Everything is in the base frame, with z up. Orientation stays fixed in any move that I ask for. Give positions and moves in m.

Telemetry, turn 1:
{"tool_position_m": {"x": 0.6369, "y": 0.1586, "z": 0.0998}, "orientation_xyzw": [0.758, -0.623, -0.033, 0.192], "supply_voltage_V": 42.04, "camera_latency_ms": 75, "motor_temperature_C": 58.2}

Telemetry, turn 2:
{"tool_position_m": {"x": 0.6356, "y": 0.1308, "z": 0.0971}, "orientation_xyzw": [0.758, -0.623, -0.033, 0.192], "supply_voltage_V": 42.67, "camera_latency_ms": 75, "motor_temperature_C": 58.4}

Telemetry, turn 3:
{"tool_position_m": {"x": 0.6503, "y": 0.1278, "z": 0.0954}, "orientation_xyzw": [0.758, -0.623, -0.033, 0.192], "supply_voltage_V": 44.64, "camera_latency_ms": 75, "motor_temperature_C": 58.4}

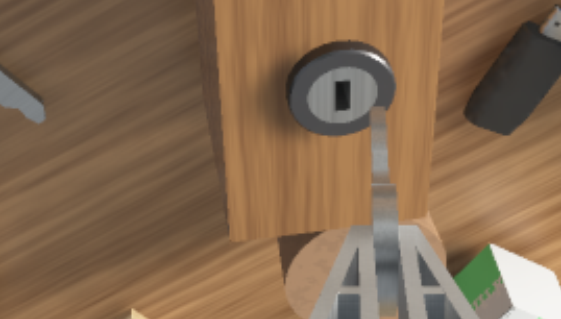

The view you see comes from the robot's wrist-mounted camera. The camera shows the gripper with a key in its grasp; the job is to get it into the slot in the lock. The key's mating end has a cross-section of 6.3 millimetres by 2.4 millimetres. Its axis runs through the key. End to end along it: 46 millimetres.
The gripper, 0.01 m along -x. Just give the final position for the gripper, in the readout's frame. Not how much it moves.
{"x": 0.6403, "y": 0.1278, "z": 0.0954}
